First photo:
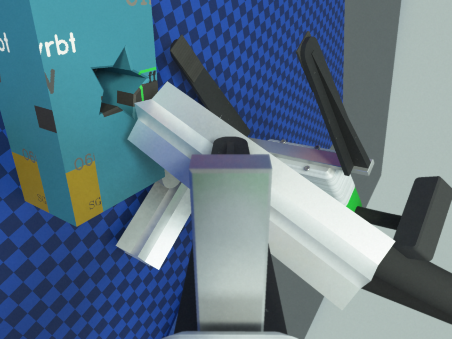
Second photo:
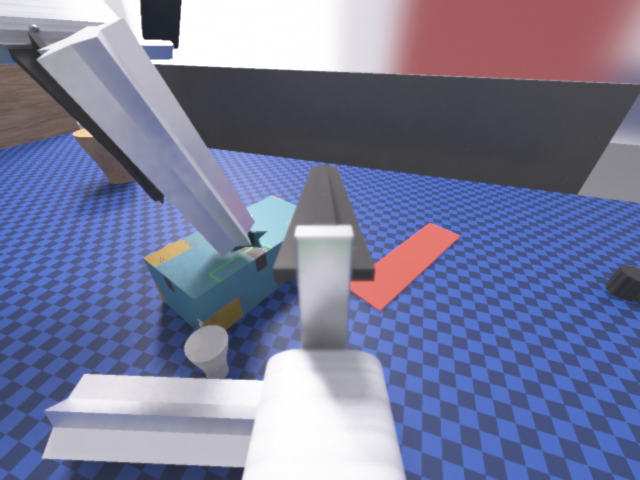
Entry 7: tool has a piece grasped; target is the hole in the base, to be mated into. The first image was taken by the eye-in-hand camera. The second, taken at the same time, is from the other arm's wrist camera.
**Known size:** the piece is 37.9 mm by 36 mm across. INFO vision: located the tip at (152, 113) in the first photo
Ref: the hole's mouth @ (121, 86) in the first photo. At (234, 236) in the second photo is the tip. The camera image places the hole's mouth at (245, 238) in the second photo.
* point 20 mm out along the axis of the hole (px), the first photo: (148, 91)
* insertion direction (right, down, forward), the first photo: [-0.83, -0.25, 0.50]
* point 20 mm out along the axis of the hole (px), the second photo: (241, 219)
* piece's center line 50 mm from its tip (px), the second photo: (198, 191)
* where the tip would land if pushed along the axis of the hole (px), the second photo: (237, 250)
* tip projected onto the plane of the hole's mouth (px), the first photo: (134, 109)
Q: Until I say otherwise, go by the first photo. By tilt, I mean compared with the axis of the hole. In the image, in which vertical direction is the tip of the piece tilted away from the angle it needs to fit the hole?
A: Up
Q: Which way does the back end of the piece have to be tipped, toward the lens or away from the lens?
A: Toward the lens
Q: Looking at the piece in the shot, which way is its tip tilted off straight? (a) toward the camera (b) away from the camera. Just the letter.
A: a
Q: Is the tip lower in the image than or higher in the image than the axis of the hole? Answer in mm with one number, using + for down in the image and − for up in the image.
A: 10.9
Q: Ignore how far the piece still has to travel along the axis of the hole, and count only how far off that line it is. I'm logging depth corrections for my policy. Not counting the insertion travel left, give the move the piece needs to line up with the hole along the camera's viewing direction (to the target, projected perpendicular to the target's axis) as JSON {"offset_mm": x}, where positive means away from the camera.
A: {"offset_mm": -12.7}
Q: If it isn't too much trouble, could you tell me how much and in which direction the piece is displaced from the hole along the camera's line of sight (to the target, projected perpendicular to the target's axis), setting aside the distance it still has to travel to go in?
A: 12.7 mm away from the camera
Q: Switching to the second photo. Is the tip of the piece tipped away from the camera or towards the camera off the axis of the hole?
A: away
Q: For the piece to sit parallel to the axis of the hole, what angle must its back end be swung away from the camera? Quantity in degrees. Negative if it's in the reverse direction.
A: 12
